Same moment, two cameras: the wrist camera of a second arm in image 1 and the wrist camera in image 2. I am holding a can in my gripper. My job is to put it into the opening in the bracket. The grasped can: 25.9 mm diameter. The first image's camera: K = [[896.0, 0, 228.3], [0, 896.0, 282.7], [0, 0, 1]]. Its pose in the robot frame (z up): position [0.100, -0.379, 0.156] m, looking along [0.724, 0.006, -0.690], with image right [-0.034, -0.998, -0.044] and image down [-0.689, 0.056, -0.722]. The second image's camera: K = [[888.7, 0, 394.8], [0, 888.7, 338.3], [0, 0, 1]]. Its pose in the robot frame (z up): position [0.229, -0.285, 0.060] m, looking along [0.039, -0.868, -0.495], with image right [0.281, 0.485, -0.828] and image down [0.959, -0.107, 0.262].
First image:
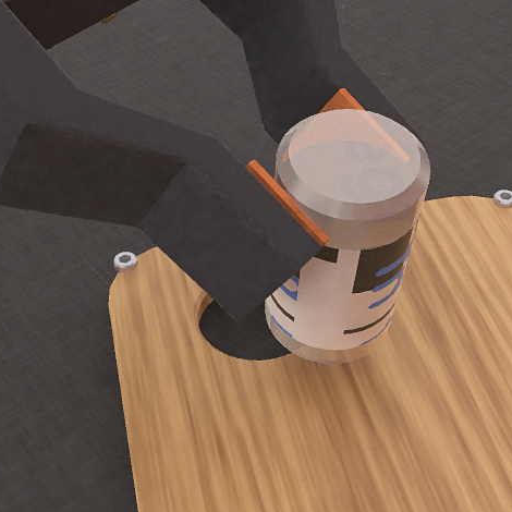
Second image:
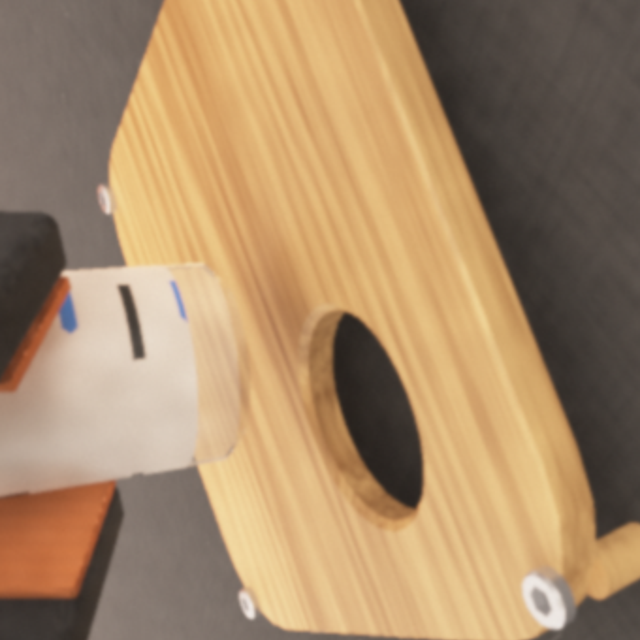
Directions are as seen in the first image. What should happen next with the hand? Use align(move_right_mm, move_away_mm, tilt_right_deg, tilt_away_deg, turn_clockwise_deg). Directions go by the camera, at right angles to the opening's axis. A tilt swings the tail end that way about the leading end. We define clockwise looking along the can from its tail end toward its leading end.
align(-14.8, 10.2, -4, 9, 0)
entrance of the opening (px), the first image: (257, 311)
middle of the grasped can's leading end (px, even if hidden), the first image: (326, 315)
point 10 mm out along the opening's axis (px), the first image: (256, 279)
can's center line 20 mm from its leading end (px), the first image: (336, 255)
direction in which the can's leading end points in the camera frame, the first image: [-0.01, 0.60, 0.80]
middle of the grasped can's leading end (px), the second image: (223, 360)
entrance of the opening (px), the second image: (355, 418)
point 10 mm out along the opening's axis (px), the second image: (283, 444)
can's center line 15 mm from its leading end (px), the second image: (106, 374)
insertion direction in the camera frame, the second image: [0.83, -0.26, 0.50]
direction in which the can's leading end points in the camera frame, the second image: [0.89, -0.10, 0.45]
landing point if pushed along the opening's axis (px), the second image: (286, 341)
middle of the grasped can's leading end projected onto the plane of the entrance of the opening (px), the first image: (325, 345)

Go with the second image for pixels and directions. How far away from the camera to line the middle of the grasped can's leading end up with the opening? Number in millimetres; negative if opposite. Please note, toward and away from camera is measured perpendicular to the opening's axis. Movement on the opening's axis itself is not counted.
-13.2

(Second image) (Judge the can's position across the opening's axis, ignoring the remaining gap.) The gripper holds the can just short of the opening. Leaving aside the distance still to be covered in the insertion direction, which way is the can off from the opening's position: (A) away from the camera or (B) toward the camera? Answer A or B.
A
